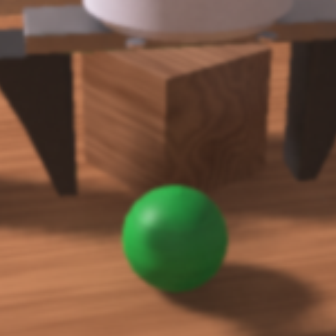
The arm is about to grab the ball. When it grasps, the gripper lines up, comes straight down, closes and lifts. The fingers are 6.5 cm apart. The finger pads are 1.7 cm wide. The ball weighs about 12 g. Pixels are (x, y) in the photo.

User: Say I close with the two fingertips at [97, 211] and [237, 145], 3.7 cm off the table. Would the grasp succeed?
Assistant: No.
